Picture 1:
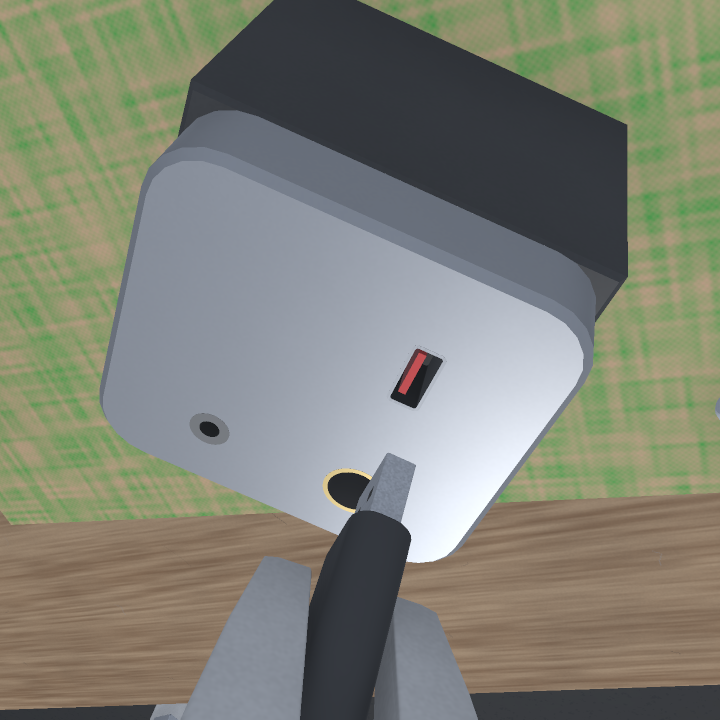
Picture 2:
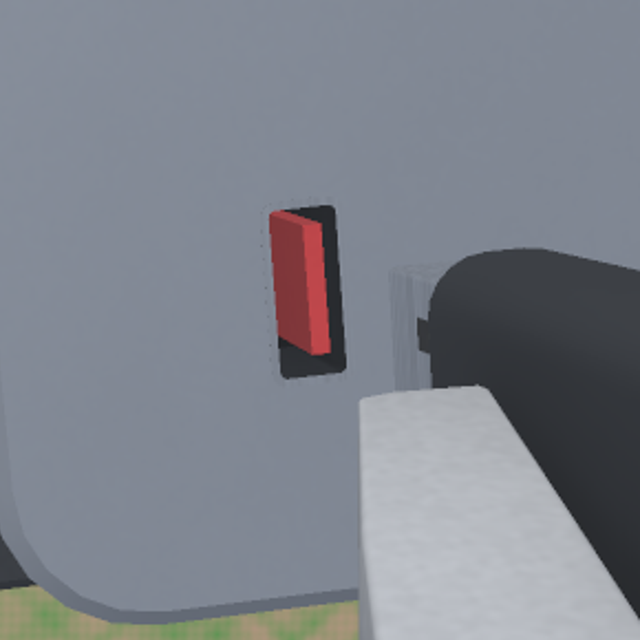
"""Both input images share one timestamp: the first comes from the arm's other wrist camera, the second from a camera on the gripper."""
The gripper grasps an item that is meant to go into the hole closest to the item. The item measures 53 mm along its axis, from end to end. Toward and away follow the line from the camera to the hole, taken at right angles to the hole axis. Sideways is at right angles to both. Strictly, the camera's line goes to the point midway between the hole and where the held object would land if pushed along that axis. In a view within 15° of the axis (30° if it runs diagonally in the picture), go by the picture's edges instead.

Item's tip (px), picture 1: [387, 481]
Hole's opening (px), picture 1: [415, 379]
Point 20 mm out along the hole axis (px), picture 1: [391, 462]
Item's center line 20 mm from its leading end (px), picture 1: [353, 595]
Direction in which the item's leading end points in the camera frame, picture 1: [0.24, -0.62, 0.74]
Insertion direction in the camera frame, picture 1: [0.23, -0.61, 0.76]
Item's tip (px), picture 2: [429, 362]
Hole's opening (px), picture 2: [307, 292]
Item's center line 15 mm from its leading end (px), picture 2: [530, 405]
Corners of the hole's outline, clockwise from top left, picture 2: [267, 211], [335, 203], [347, 372], [280, 380]
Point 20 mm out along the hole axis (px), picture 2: [401, 335]
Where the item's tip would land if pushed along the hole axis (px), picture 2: [308, 304]
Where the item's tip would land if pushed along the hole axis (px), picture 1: [417, 375]

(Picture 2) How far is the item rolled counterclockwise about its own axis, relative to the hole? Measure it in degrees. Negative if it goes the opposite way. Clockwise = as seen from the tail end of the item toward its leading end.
-1

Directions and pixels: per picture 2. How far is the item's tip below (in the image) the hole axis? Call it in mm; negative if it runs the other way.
1

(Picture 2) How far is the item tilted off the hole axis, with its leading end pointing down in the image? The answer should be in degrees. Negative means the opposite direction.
1

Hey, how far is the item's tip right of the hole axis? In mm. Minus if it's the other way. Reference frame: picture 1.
0
